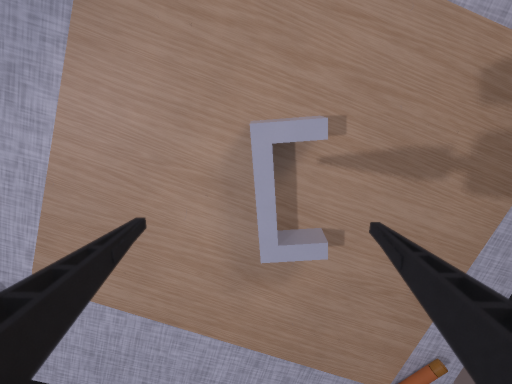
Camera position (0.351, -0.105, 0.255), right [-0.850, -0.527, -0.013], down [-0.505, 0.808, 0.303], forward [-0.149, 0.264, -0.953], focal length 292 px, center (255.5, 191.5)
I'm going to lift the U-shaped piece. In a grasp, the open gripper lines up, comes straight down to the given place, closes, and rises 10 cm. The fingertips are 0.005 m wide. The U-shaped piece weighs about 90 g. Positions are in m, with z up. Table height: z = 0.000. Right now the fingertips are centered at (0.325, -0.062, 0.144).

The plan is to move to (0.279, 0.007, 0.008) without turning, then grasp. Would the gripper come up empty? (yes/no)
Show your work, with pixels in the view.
Open fingertips: (211, 245) and (310, 247)
Their height above the table: 0.008 m
Way in: a finger hits the U-shaped piece at (315, 259).
Answer: yes

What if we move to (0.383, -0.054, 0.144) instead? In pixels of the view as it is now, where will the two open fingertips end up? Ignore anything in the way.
(6, 166) and (241, 170)
